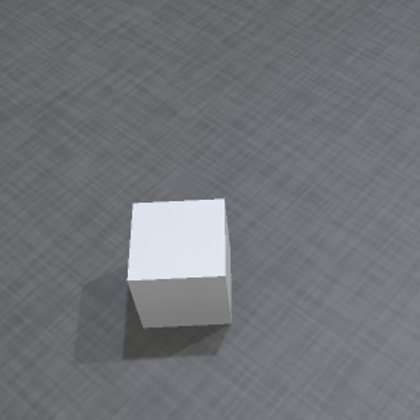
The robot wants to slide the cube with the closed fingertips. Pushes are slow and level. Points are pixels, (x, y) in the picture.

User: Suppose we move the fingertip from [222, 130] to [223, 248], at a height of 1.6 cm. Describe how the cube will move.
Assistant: It slides, and turns clockwise by about 40° (seen from above).

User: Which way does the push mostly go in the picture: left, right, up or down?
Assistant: down
